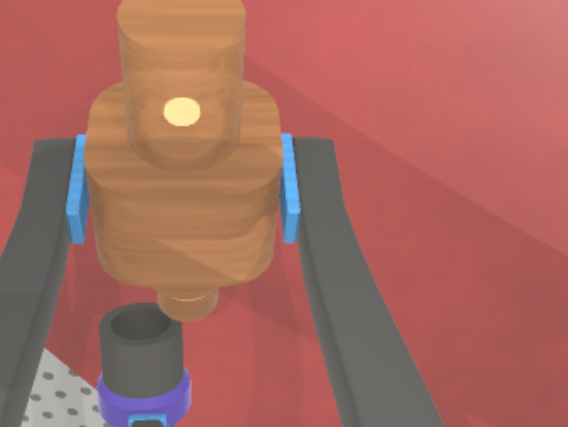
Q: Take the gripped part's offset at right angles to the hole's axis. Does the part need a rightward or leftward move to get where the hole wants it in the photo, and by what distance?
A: Leftward, 10.9 mm

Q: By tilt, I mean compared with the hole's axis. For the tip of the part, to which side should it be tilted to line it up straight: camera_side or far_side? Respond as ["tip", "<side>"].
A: ["tip", "camera_side"]

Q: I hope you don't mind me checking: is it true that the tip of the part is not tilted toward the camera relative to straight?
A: Yes

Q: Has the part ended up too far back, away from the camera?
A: No

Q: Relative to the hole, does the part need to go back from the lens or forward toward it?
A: Back from the lens, 6.1 mm.
